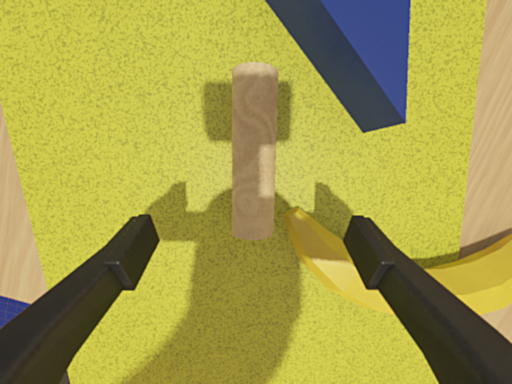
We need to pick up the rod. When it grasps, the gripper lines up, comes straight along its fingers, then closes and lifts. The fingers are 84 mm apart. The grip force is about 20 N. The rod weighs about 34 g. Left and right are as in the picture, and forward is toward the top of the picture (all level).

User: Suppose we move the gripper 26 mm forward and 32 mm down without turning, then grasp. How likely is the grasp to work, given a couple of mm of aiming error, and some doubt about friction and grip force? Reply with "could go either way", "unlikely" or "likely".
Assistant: could go either way
